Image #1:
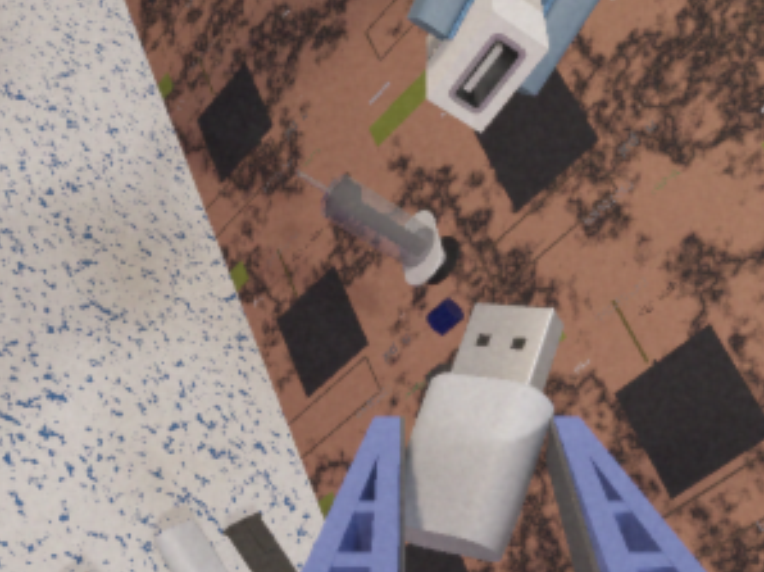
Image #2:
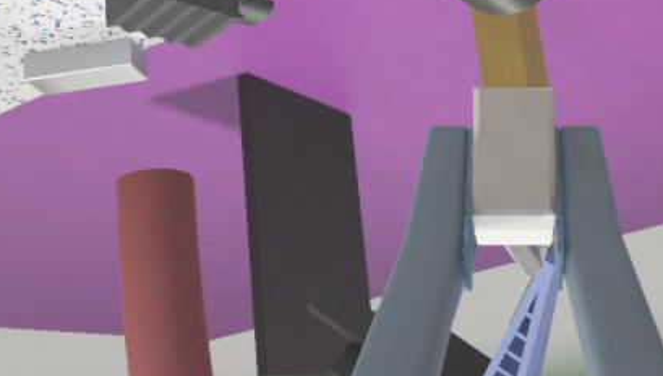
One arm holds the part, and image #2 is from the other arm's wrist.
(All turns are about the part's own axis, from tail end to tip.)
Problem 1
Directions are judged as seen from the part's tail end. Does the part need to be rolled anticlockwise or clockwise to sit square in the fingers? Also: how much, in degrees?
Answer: 28° clockwise
